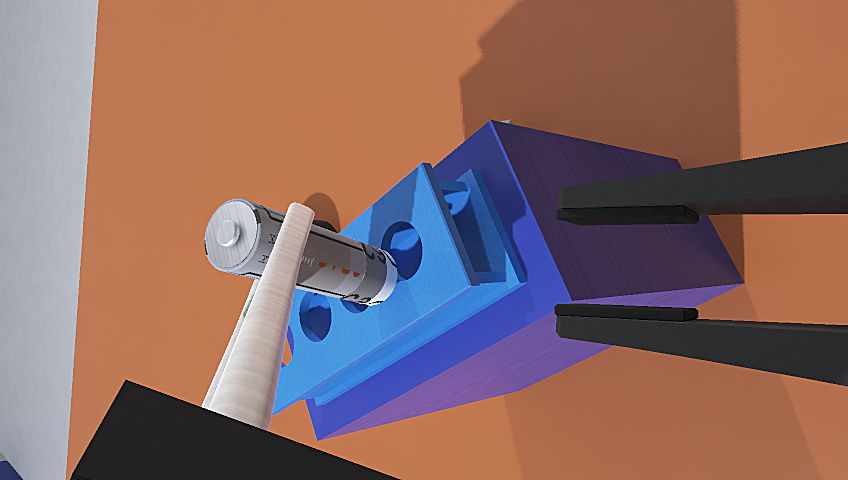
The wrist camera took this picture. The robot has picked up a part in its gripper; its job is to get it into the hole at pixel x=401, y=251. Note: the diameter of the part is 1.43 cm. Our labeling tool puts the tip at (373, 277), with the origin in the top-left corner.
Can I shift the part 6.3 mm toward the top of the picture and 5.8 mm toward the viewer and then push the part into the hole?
Not yet. Tilt the part's rear end 11.0° toward the bottom of the picture and 14.8° away from the viewer, pivoting on its tip. Then make that move, and guide it straight in.
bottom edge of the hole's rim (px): (401, 280)
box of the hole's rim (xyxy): [380, 221, 422, 280]
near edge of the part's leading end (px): (397, 278)
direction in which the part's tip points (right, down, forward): [0.48, 0.21, 0.85]
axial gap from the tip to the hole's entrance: 4.1 mm
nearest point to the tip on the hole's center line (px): (389, 251)
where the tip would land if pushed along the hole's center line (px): (385, 276)
